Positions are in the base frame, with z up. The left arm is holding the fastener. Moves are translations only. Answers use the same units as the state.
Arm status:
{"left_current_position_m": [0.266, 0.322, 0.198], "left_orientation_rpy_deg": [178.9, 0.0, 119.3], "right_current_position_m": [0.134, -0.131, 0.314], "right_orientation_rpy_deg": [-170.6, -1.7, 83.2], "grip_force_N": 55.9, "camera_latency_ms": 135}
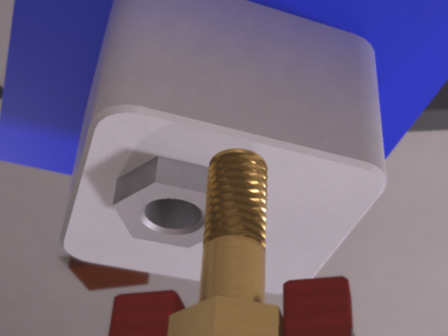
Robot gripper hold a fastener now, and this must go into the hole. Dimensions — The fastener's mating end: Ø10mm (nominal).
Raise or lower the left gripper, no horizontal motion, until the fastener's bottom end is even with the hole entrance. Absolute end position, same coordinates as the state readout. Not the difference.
[0.266, 0.322, 0.193]
